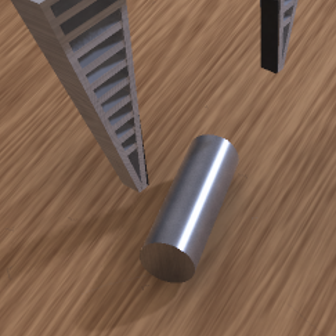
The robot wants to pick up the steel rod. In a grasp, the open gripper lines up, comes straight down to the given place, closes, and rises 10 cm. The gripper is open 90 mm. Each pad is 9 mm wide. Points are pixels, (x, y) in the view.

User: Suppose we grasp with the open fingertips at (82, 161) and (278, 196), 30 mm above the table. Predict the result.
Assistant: The fingers miss it, and close on air.
